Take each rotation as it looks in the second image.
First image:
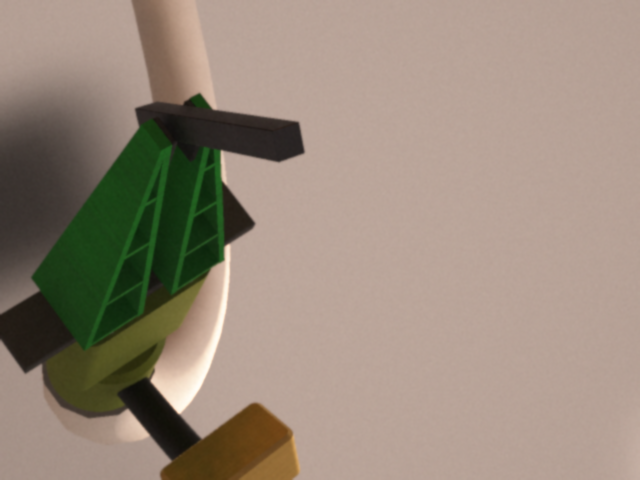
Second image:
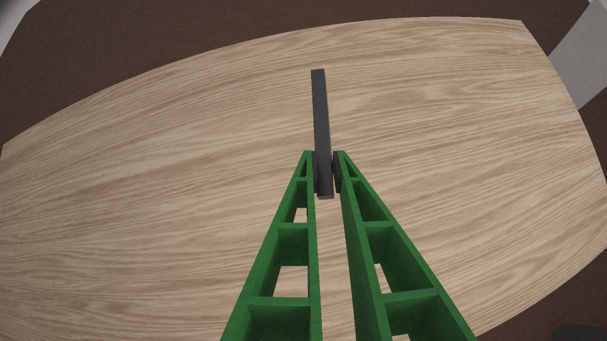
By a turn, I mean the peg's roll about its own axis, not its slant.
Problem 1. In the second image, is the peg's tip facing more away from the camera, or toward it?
away
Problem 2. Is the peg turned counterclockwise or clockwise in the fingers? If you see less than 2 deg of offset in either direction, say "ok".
counterclockwise
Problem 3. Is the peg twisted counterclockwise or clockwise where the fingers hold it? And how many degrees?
11 deg counterclockwise
